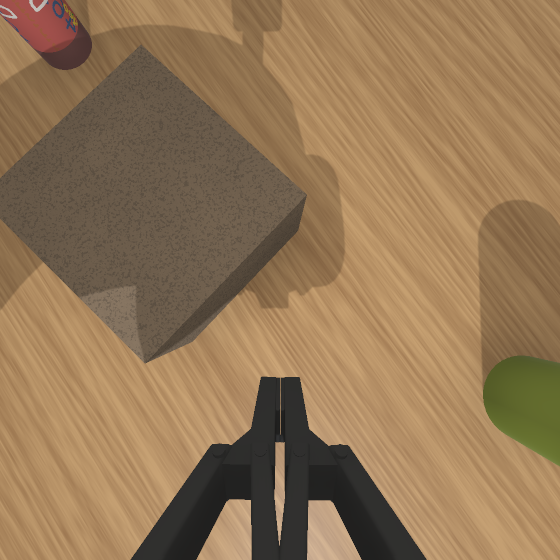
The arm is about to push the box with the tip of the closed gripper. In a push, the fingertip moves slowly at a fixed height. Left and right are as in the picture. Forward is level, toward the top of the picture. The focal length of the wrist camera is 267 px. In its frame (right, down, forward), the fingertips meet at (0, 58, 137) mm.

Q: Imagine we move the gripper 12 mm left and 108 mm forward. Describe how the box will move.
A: It slides, and turns counterclockwise by about 25° (seen from above).

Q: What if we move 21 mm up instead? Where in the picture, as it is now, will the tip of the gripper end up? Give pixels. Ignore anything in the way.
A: (280, 409)

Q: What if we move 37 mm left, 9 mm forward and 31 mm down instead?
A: (222, 361)

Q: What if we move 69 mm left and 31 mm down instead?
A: (169, 376)

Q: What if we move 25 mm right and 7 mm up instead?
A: (331, 398)
